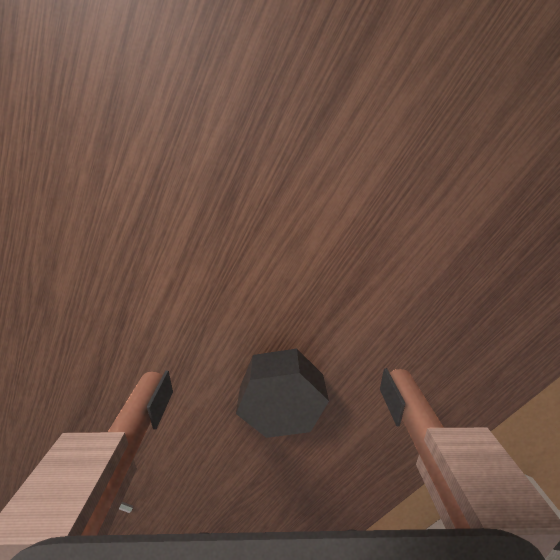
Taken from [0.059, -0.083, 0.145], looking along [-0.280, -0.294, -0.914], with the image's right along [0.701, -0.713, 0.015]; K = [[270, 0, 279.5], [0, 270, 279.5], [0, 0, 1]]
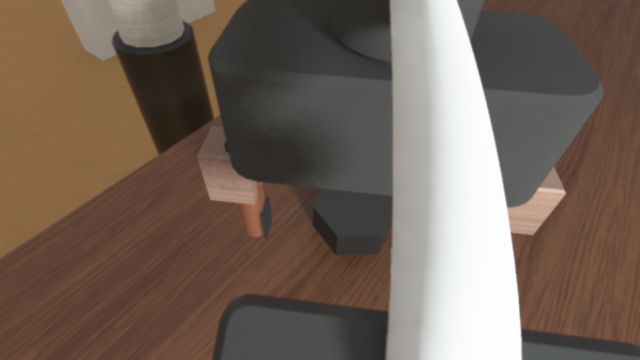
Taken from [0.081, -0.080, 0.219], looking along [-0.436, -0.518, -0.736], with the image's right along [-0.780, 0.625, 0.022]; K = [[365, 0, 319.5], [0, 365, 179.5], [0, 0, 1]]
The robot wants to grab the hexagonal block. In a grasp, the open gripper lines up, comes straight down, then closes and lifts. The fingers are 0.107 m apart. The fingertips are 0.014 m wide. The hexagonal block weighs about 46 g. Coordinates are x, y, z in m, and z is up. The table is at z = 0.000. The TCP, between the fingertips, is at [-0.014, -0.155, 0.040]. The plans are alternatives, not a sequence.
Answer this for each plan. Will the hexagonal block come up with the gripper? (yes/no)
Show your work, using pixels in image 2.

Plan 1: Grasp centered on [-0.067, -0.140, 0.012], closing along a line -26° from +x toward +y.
Open fingertips: [352, 250] and [498, 222]
Their height above the table: 0.012 m
Way in: a finger hits the hexagonal block at [350, 233].
Answer: no

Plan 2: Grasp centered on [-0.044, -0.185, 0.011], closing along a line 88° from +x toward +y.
Open fingertips: [314, 169] and [413, 266]
Their height above the table: 0.011 m
Way in: clear.
The fingers overlap it by 0.012 m from their tips.
Width at the pads: 0.058 m
Once gripped, the pads press on it head-on.
Weight: about 46 g
Center of mass: [354, 214], 0.004 m horizontally from the middle of where it's gripped
The pads can hold that.
Answer: yes
